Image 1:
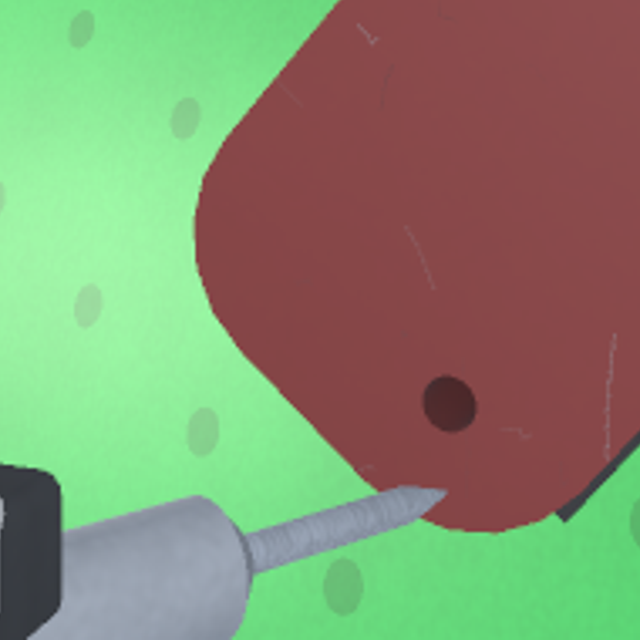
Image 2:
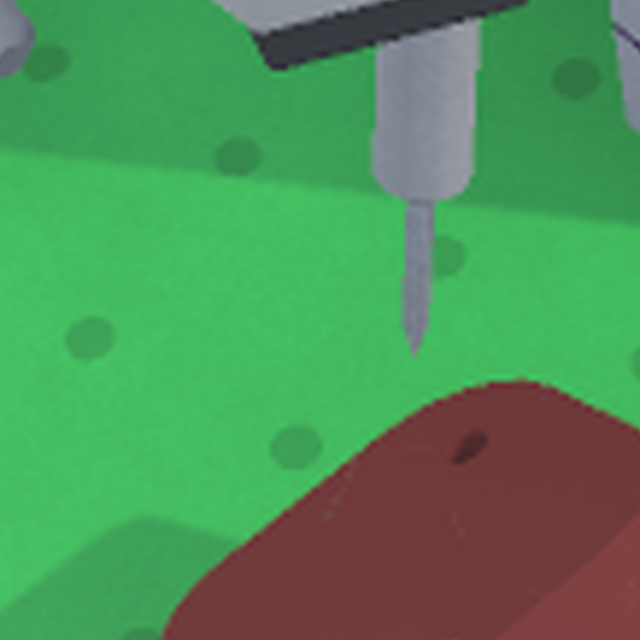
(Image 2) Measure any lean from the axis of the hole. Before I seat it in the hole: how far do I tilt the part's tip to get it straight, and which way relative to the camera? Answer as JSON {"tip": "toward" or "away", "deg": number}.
{"tip": "toward", "deg": 18}
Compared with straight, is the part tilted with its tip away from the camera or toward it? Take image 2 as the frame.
It's tilted with its tip away from the camera.
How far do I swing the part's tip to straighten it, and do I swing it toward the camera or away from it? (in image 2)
18°, toward the camera
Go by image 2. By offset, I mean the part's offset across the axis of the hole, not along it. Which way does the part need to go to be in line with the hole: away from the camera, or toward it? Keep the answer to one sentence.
It needs to go toward the camera.
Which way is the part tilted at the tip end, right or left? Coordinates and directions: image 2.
Left
